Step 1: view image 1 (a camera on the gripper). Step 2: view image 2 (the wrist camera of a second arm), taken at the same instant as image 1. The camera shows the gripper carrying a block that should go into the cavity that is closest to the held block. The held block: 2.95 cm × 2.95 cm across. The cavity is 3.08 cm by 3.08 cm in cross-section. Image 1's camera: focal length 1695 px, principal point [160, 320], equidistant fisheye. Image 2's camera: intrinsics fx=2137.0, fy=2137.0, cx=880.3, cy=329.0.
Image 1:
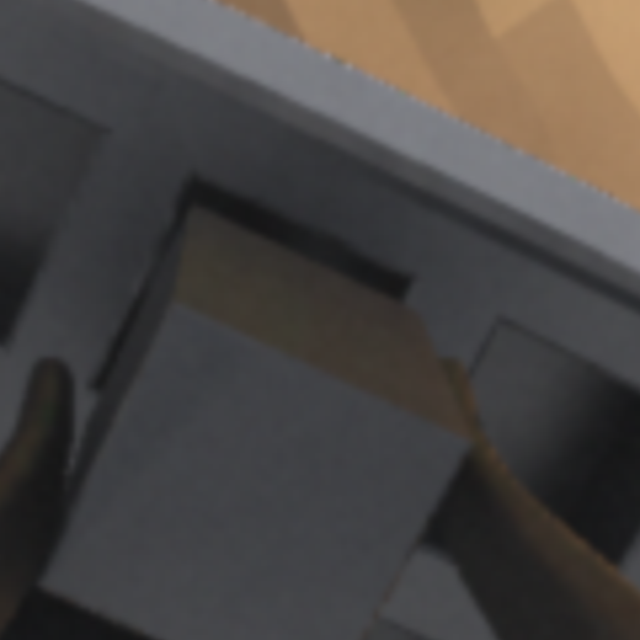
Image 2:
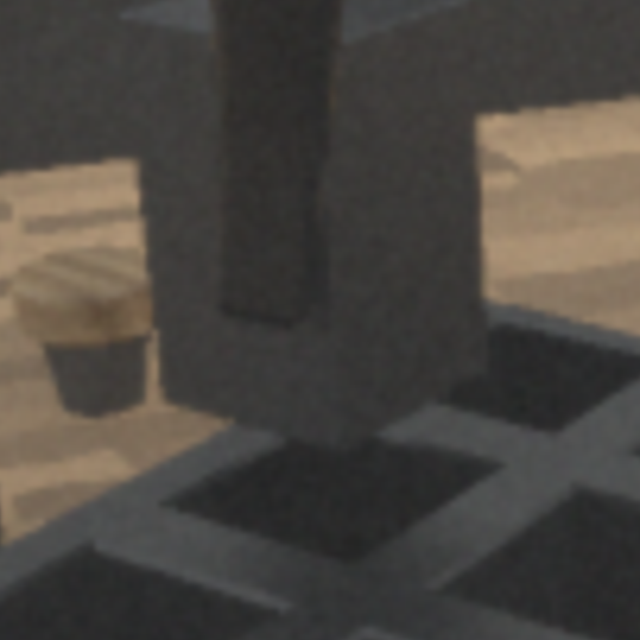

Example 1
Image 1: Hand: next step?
It's lined up and straight, so slide it straight in.
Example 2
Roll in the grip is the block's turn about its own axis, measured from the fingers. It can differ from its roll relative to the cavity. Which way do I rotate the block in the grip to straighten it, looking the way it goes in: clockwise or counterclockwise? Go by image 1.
counterclockwise
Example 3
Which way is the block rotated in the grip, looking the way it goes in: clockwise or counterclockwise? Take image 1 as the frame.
clockwise
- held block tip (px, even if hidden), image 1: [251, 367]
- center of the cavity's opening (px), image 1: [251, 337]
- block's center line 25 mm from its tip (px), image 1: [251, 430]
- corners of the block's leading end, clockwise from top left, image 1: [194, 209], [412, 313], [305, 518], [92, 420]
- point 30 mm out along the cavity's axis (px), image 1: [252, 404]
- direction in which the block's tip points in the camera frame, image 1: [0.05, -0.23, 0.97]
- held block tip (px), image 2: [329, 387]
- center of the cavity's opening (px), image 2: [335, 483]
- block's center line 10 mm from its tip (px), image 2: [323, 317]
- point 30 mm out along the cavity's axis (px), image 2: [320, 274]
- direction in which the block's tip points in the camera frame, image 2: [-0.03, 0.92, 0.39]
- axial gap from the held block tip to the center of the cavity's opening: 14 mm
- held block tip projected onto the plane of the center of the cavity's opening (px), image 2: [336, 483]
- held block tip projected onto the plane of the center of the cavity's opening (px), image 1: [251, 338]
